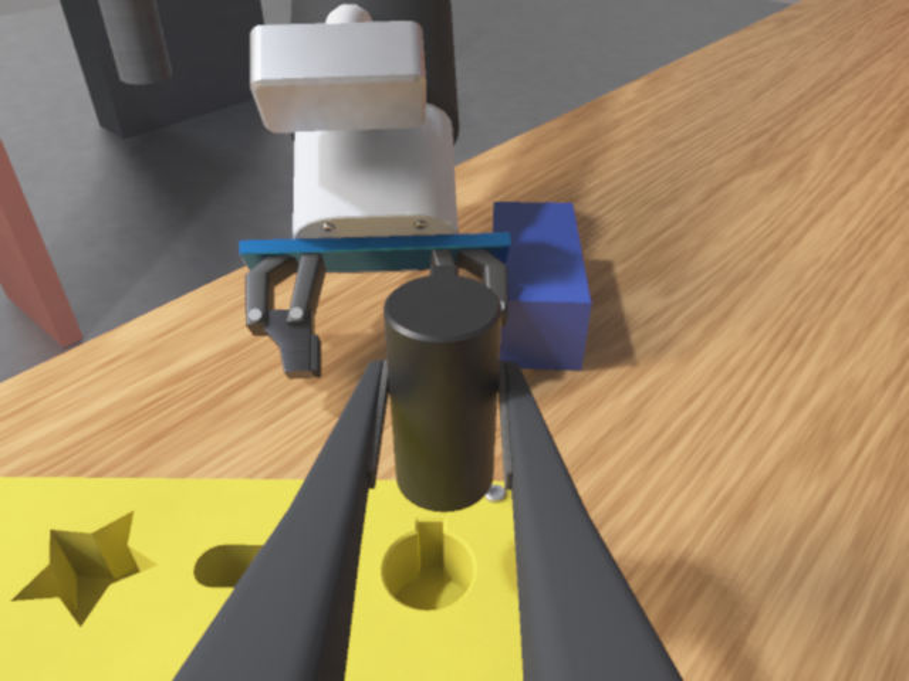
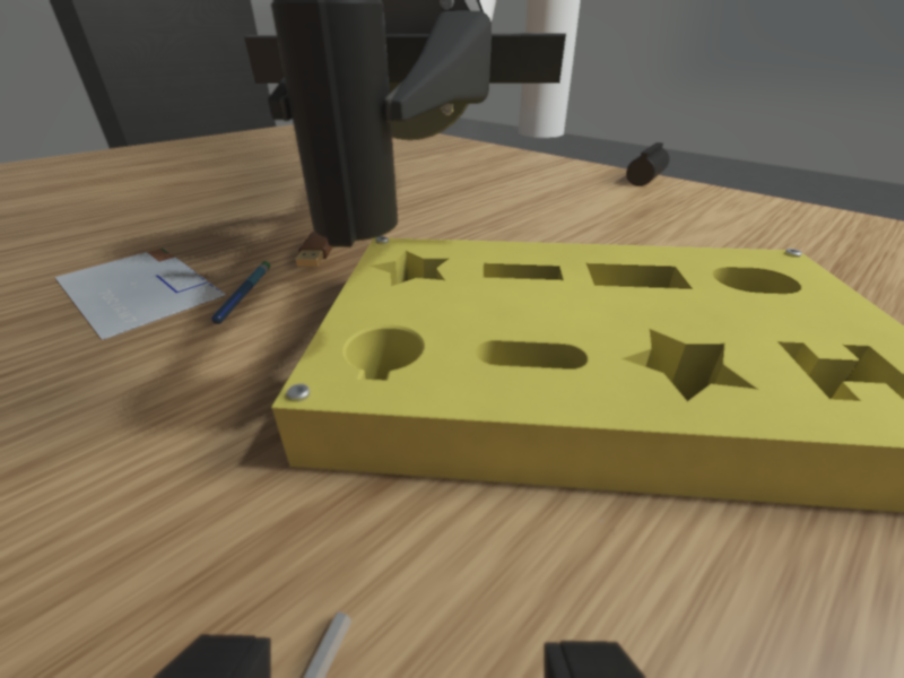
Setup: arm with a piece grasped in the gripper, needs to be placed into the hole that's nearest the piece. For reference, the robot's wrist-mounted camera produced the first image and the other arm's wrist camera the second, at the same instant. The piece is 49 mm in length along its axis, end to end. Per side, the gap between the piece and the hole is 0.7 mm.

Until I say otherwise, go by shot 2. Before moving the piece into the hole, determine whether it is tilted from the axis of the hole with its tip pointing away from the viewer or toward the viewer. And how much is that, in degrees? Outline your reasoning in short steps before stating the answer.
If it were straight, the piece would be seen about 70° from end-on
It's seen about 69° from end-on
Its back end leans 70 - 69 = 1° toward the viewer, so its tip points away from the viewer
So: away, 1 degree
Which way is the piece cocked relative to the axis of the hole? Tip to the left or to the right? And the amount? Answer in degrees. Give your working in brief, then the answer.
Tip at (356, 225)
30 mm back along its center line: (340, 102)
If it were straight, that would be at (341, 102)
The difference has a component of 0.6 px to the left
At about 4.32 px/mm, that's 0.6 / 4.32 = 0.1 mm
Its back end leans asin(0.1 / 30) = 0° that way
So: 0 degrees
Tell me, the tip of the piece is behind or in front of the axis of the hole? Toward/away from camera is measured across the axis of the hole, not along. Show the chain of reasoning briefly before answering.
Shot 2: tip at (356, 225), hole at (384, 346)
Shot 1: tip at (444, 475), hole at (428, 567)
Let g be the gap along the axis, d the offset away from shot 2's camera, and s the offset to the right in shot 2
s ≈ -4.1 mm
In shot 2 it looks 33.9 mm out along the axis: 0.82 g + 0.57 d + 0.01 s = 33.9
In shot 1 it looks 20.5 mm out along the axis: 0.56 g - 0.81 d - 0.17 s = 20.5
Solving: g = 39.4 mm, d = 2.8 mm
So: behind
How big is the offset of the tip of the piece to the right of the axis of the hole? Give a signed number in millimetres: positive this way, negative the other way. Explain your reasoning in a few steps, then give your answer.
Tip at (356, 225), hole at (384, 346)
Gap along the axis ≈ 39.4 mm
Pushed straight in, it lands at (370, 343)
Its miss has a component of 12.8 px to the left
Scale that way ≈ 3.12 px/mm
Offset = 12.8 / 3.12 = 4.1 mm
So: -4.1
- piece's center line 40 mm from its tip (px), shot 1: (443, 340)
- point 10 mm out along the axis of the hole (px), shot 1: (427, 545)
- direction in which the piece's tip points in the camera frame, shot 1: [0.00, 0.80, 0.60]
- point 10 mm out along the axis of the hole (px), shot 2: (381, 320)
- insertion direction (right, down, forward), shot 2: [0.01, 0.82, 0.57]
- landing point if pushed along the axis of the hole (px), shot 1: (445, 572)
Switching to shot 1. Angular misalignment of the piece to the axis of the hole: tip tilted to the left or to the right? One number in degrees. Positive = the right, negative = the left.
0
